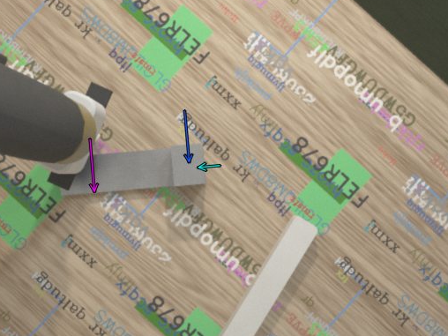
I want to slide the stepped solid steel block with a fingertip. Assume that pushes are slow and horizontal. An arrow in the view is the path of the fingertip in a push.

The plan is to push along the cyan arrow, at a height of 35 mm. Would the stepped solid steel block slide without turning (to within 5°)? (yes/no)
yes
